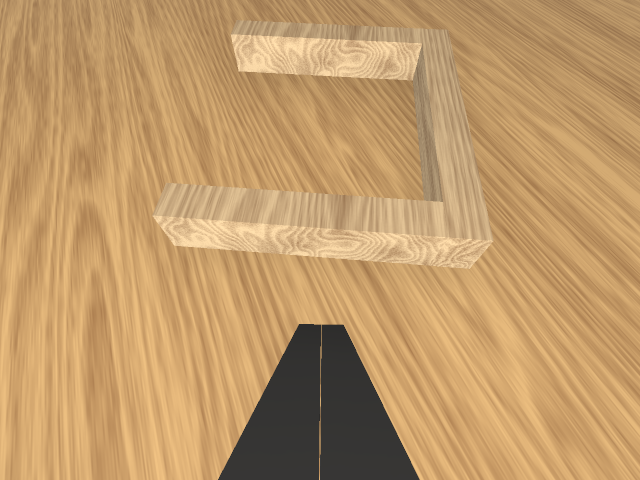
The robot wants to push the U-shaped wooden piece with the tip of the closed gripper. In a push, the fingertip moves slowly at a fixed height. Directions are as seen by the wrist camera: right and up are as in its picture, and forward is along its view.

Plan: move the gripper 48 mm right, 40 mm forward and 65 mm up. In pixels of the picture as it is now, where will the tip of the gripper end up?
(432, 159)

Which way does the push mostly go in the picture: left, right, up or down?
up

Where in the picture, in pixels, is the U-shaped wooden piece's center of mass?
(365, 123)

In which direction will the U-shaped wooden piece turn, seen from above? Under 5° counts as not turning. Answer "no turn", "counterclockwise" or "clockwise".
counterclockwise
